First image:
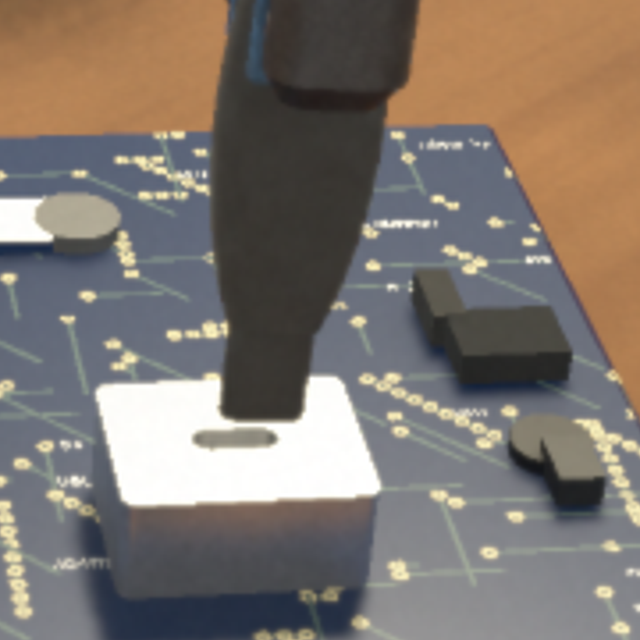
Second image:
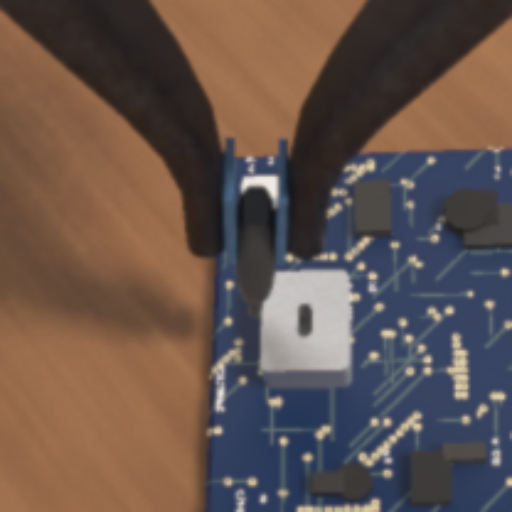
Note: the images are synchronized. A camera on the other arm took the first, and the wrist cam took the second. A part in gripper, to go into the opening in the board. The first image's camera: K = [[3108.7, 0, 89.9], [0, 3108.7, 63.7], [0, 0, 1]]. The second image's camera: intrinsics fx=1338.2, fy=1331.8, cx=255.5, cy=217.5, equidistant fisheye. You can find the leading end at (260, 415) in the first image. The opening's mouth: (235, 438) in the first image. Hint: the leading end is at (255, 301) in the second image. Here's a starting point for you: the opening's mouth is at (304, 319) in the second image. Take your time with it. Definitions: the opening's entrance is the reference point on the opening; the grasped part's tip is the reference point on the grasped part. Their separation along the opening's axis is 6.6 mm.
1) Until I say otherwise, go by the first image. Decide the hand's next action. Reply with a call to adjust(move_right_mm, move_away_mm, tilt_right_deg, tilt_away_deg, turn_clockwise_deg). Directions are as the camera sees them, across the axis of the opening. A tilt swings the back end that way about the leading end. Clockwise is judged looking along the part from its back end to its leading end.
adjust(-1.5, 6.6, -2, -7, 0)

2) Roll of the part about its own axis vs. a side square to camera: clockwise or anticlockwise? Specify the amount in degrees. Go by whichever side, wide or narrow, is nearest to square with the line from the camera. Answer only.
anticlockwise, 15°
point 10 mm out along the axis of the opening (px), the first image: (246, 309)
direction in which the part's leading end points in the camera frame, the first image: [-0.10, 0.92, 0.37]
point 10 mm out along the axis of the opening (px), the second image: (299, 291)
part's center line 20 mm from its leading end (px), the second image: (255, 247)
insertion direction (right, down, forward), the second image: [0.11, 0.48, 0.87]
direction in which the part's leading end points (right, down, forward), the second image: [0.00, 0.42, 0.91]
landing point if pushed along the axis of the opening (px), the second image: (260, 319)
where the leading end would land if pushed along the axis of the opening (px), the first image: (252, 501)
